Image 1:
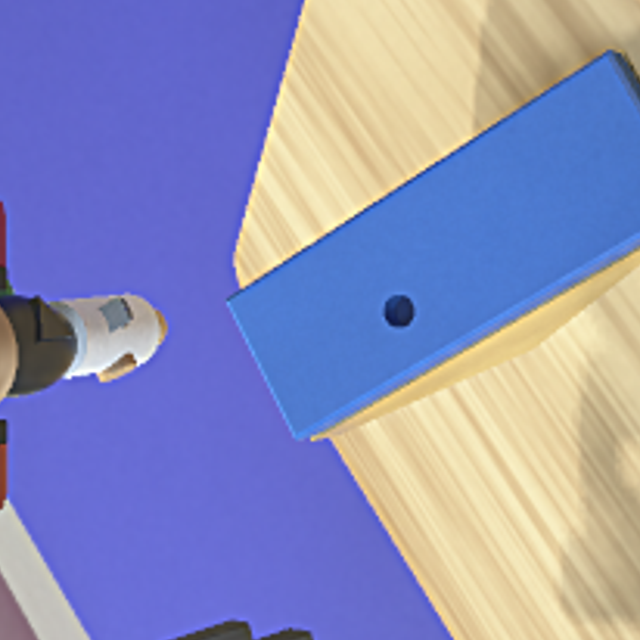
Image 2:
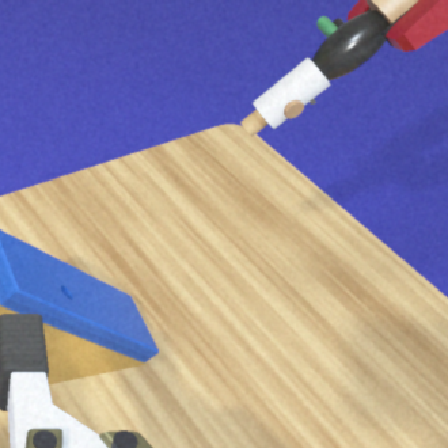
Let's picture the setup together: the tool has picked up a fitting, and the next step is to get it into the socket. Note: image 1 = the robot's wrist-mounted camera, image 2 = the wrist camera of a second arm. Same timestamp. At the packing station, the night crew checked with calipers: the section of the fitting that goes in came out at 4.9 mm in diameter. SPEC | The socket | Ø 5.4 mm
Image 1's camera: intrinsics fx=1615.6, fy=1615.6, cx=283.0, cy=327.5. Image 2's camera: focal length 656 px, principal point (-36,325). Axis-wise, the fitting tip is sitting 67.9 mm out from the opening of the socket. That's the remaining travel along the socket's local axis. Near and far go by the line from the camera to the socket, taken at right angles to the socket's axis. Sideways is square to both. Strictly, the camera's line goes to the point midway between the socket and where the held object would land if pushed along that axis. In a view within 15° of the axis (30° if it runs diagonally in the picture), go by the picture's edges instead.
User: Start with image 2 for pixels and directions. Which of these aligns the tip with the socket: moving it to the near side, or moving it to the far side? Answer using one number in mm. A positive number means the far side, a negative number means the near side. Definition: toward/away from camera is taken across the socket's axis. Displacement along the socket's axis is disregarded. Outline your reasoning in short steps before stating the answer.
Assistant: Image 2: tip at (246,129), socket at (66,292)
Image 1: tip at (151,327), socket at (399,311)
Let g be the gap along the axis, d the offset away from image 2's camera, and s the offset downward in image 2
s ≈ -3.4 mm
In image 2 it looks 62.7 mm out along the axis: 0.93 g + 0.37 d = 62.7
In image 1 it looks -0.2 mm across the axis (down is positive): -0.9 d + 0.45 s = -0.2
Solving: g = 68.0 mm, d = -1.5 mm
Answer: +1.5

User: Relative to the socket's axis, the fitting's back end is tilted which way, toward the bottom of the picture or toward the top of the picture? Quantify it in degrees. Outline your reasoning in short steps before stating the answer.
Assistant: Tip at (246,129)
30 mm back along its center line: (357,40)
If it were straight, that would be at (355,38)
The difference has a component of 2.8 px toward the bottom of the picture
At about 4.21 px/mm, that's 2.8 / 4.21 = 0.7 mm
Its back end leans asin(0.7 / 30) = 1° that way, so its tip points toward the top of the picture
Answer: down, 1 degree

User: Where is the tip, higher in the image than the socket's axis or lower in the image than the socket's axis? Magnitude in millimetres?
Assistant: higher, 3.4 mm

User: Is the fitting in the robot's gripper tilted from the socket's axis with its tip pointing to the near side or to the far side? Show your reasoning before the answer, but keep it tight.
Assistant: If it were straight, the fitting would be seen about 87° from end-on
It's seen about 86° from end-on
Its back end leans 87 - 86 = 1° to the near side, so its tip points to the far side
Answer: far side
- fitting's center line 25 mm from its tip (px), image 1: (30,343)
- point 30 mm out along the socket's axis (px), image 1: (315,317)
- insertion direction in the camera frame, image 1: [0.46, -0.04, 0.89]
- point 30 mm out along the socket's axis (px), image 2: (141,231)
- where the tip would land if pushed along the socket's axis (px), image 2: (58,285)
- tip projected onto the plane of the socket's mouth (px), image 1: (378,311)

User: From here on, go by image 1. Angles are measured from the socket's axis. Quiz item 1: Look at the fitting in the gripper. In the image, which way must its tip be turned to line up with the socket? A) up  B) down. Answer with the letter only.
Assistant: B
